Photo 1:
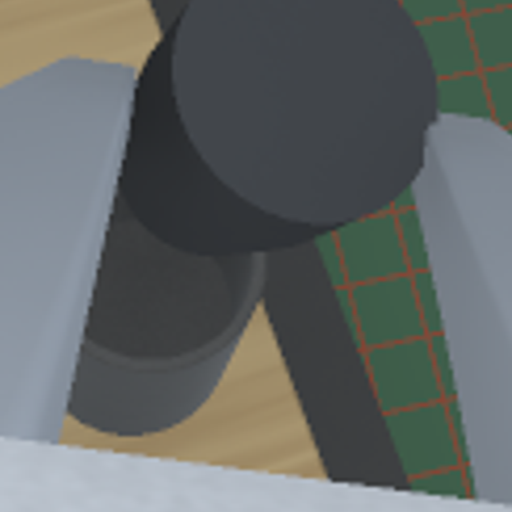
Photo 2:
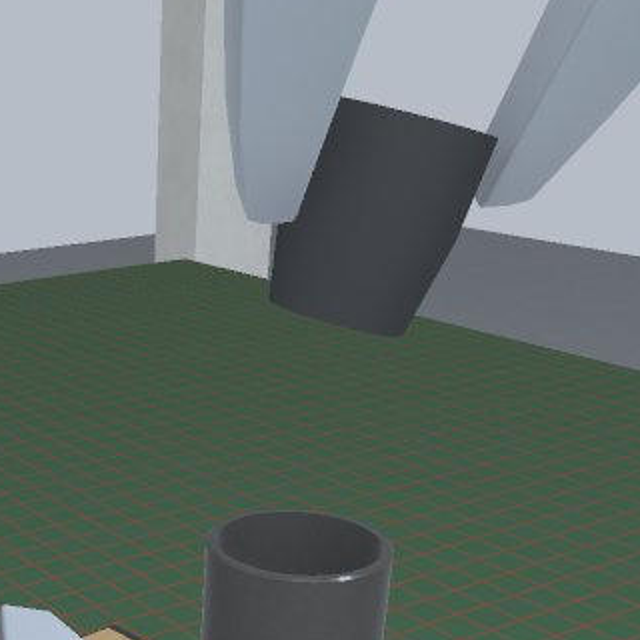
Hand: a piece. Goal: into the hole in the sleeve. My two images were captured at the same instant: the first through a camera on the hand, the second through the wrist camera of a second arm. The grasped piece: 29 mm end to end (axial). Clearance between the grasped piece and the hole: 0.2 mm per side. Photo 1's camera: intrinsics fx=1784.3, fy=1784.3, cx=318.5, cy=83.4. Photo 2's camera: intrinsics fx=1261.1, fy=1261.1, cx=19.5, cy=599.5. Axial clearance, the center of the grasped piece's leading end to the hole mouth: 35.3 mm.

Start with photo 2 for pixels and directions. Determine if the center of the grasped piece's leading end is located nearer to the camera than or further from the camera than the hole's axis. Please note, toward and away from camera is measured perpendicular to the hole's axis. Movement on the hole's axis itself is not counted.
Further
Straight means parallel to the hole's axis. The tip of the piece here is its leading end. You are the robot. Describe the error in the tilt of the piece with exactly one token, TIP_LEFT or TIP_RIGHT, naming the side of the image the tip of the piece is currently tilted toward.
TIP_LEFT
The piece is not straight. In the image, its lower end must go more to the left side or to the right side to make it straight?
right
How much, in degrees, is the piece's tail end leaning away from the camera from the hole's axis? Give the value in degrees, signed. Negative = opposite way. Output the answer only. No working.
7
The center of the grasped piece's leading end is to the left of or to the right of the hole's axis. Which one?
Right
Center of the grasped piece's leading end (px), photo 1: (205, 164)
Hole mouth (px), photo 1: (151, 257)
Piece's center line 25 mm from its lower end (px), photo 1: (293, 95)
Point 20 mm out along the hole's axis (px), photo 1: (162, 212)
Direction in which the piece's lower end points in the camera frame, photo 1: [-0.39, 0.30, 0.87]
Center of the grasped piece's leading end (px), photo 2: (335, 317)
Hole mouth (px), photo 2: (298, 541)
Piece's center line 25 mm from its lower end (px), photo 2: (392, 143)
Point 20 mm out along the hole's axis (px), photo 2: (309, 420)
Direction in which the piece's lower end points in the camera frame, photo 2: [-0.23, 0.90, 0.37]
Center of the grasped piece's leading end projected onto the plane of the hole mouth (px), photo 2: (315, 536)
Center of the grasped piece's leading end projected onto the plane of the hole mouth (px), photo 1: (180, 249)
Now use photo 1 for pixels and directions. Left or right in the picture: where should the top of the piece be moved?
Left
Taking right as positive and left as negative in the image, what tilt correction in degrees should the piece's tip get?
15°
